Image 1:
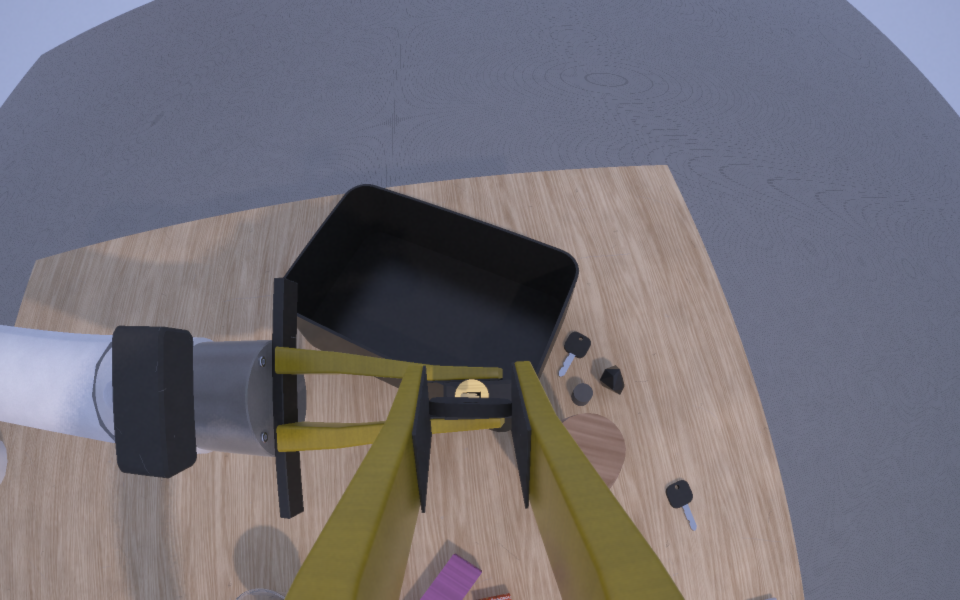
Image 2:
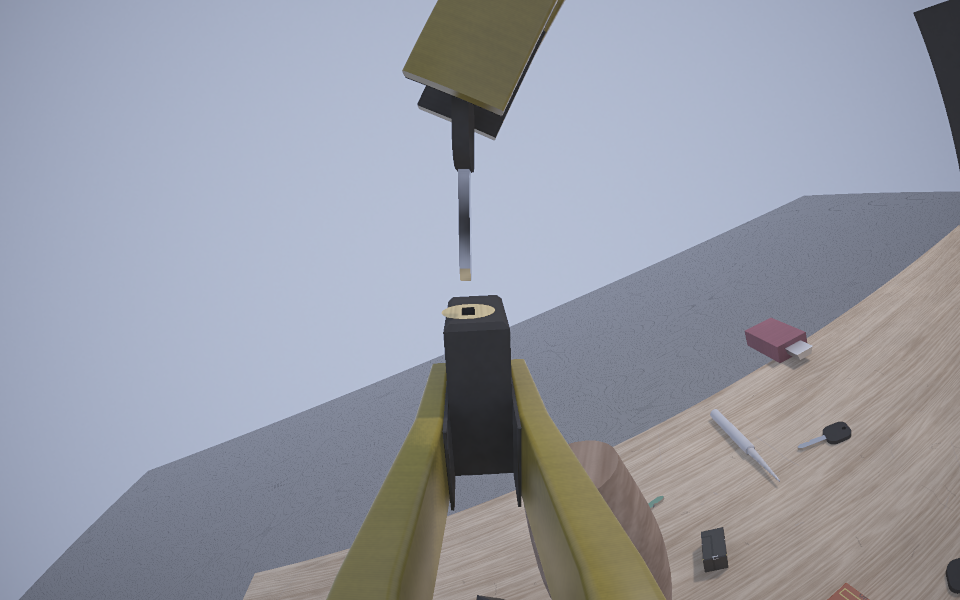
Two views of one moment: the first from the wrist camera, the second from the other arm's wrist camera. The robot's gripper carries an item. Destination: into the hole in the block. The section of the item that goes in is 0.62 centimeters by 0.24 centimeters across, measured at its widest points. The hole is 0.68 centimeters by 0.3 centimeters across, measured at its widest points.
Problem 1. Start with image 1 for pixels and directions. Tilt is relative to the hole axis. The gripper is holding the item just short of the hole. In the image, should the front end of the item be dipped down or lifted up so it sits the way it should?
down

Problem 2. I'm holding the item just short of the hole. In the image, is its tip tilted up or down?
Up

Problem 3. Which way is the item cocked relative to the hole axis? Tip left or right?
left

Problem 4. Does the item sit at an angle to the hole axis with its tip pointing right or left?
left

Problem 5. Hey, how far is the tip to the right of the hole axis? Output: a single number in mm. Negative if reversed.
0.0
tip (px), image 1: (470, 396)
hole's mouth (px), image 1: (471, 396)
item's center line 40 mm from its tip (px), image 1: (470, 408)
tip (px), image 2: (466, 280)
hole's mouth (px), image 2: (468, 311)
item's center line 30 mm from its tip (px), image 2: (464, 147)
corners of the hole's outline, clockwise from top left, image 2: (461, 307), (474, 307), (475, 315), (461, 315)
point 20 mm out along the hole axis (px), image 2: (463, 223)
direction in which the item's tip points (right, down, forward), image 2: [0.01, 0.99, 0.16]
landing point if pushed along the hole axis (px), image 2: (467, 311)
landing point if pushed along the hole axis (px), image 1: (471, 395)

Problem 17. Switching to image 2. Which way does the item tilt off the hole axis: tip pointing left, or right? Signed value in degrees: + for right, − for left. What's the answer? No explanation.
-2

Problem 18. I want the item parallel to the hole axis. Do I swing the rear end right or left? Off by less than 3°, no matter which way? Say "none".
none
